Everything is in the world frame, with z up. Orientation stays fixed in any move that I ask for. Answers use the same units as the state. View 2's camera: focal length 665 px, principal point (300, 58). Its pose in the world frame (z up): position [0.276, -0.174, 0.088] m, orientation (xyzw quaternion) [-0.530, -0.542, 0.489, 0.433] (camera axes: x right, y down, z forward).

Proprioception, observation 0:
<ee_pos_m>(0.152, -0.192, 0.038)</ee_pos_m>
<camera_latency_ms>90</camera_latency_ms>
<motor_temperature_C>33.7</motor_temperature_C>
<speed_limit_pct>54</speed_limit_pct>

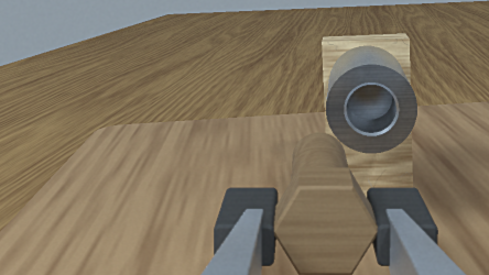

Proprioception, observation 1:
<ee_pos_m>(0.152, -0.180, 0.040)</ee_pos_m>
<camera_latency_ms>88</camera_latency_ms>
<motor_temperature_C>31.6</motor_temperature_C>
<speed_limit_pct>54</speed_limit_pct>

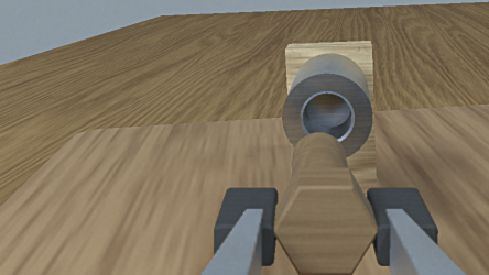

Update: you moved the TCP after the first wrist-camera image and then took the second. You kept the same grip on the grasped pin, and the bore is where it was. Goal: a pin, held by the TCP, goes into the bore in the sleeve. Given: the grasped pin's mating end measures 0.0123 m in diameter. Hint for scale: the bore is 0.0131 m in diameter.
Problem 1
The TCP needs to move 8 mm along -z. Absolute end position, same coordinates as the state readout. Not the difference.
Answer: (0.152, -0.180, 0.032)
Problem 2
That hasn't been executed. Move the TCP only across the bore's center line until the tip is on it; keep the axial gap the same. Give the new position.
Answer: (0.152, -0.179, 0.044)
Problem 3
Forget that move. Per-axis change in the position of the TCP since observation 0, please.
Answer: (0.000, 0.012, 0.002)
